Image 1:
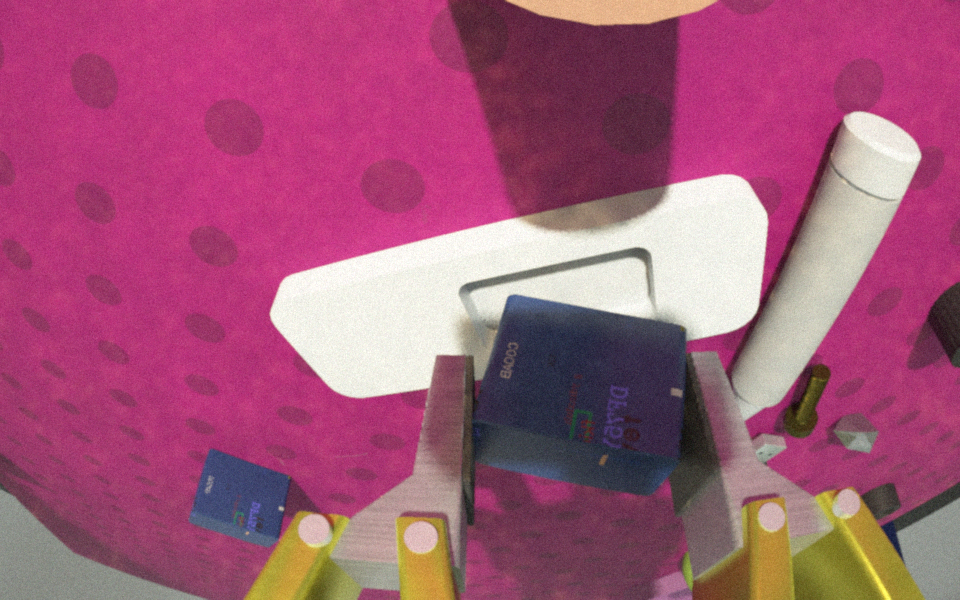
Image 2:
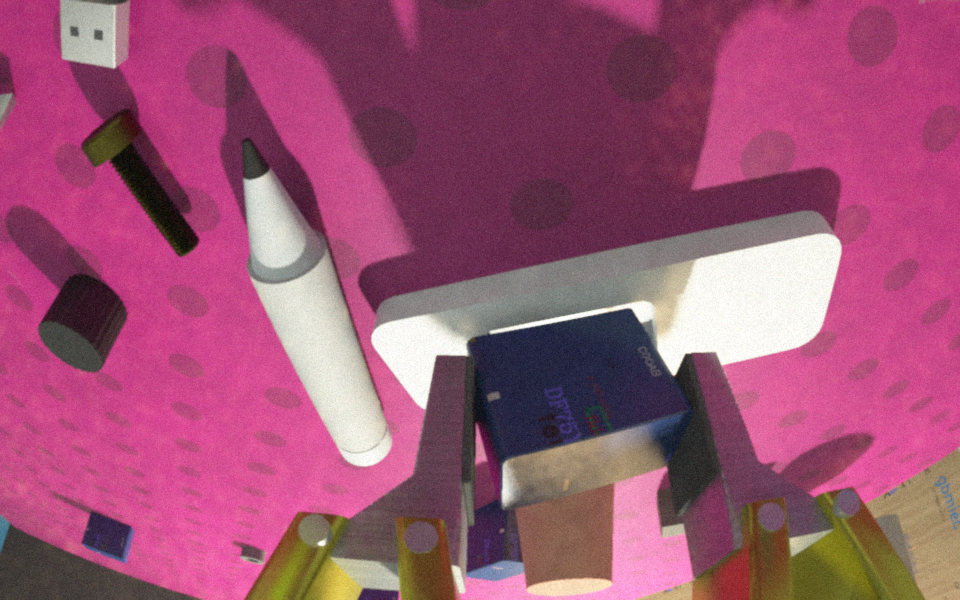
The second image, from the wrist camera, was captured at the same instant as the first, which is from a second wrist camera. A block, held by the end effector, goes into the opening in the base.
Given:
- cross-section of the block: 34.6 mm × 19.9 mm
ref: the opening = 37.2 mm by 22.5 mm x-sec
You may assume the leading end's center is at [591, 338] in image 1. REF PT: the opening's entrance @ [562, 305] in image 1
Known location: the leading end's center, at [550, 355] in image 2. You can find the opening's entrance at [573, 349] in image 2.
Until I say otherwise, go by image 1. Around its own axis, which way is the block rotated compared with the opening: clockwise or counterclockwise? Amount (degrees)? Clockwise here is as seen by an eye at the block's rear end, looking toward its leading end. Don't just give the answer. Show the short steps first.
Across its leading end, its midline runs from [506, 322] to [675, 354]
Matched to the opening, that would run from [509, 337] to [678, 339]
So it's rolled about 17° clockwise
Answer: Clockwise, 17°
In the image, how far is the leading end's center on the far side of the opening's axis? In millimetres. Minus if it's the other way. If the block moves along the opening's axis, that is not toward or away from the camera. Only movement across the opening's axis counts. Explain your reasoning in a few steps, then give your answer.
Image 1: leading end at [591, 338], opening at [562, 305]
Image 2: leading end at [550, 355], opening at [573, 349]
Let g be the gap along the axis, d the offset away from image 1's camera, and s the offset to the right in image 1
s ≈ 4.8 mm
In image 1 it looks 7.3 mm out along the axis: 0.74 g + 0.67 d - 0.02 s = 7.3
In image 2 it looks 0.5 mm out along the axis: 0.8 g - 0.6 d + 0.01 s = 0.5
Solving: g = 4.8 mm, d = 5.7 mm
Answer: 5.7
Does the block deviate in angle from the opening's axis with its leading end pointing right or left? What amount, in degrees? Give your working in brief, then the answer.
Leading end at [591, 338]
20 mm back along its center line: [575, 429]
If it were straight, that would be at [603, 427]
The difference has a component of 28.5 px left
At about 5.65 px/mm, that's 28.5 / 5.65 = 5.0 mm
Its rear end leans asin(5.0 / 20) = 14° that way, so its leading end points right
Answer: Right, 14°
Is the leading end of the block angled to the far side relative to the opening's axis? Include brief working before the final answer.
If it were straight, the block would be seen about 52° from end-on
It's seen about 55° from end-on
Its rear end leans 55 - 52 = 3° to the far side, so its leading end points to the near side
Answer: No
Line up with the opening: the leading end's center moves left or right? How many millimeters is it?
Left, 4.8 mm
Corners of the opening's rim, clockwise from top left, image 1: [453, 285], [650, 243], [657, 322], [488, 354]
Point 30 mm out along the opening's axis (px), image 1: [577, 441]
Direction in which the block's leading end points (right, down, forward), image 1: [0.25, -0.76, 0.60]
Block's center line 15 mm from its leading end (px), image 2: [575, 412]
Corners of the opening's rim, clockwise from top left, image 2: [476, 333], [654, 298], [659, 362], [505, 390]
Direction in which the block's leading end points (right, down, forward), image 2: [-0.23, -0.65, 0.73]
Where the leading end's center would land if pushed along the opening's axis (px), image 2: [548, 336]
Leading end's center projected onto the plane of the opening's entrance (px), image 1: [588, 320]
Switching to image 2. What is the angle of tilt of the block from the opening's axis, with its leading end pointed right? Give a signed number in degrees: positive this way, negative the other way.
-15
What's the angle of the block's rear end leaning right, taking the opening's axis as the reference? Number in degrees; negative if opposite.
15
